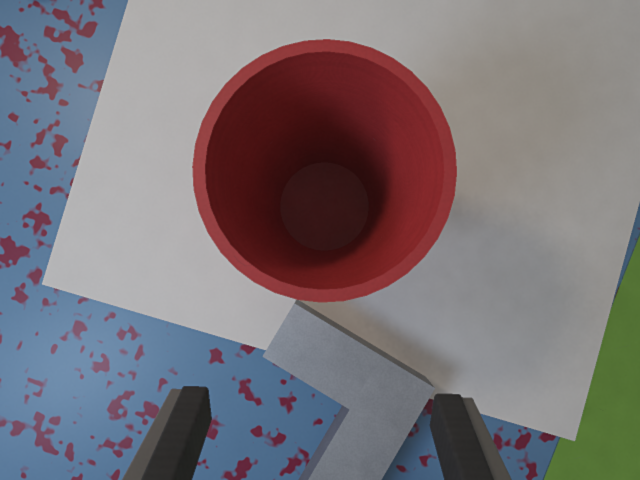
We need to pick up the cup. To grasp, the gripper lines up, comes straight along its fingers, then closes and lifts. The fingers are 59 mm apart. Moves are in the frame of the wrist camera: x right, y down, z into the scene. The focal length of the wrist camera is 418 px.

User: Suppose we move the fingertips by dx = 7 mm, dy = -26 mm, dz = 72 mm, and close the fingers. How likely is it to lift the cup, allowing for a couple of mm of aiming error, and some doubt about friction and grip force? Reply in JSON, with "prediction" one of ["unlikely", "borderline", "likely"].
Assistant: {"prediction": "unlikely"}

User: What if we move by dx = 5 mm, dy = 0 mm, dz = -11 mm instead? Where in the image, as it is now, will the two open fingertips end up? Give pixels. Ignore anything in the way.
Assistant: (220, 420) and (465, 428)

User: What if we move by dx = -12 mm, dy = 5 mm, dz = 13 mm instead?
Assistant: (182, 404) and (381, 410)

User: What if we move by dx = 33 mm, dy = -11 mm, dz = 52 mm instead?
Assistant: (329, 323) and (480, 327)

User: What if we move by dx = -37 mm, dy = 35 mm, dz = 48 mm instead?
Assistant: (145, 446) and (299, 451)

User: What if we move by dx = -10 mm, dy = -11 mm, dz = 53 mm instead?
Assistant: (221, 322) and (371, 326)

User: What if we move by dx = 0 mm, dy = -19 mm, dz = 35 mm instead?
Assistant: (237, 310) and (404, 314)

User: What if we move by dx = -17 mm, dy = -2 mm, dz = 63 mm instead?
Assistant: (208, 339) and (349, 343)
